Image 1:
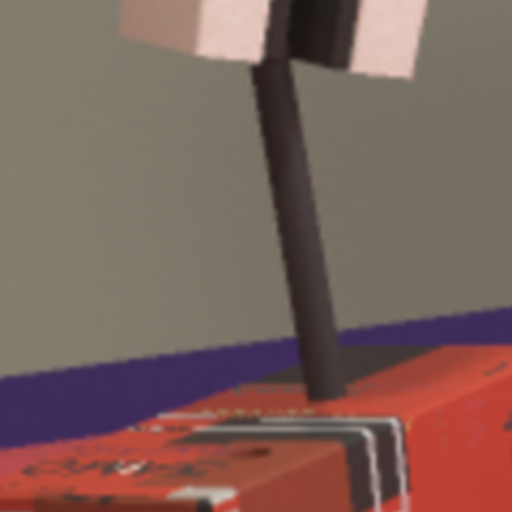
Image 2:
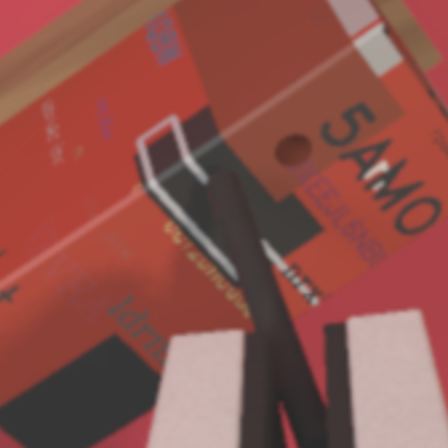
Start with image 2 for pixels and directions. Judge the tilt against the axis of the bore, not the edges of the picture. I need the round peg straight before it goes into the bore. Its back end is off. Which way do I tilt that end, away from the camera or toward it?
Toward the camera.
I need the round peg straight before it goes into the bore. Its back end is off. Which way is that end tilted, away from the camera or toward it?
Away from the camera.
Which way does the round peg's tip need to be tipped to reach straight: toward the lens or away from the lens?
Away from the lens, by 5.7°.
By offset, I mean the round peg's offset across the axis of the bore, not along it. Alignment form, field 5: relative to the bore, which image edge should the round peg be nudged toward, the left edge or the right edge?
Right edge
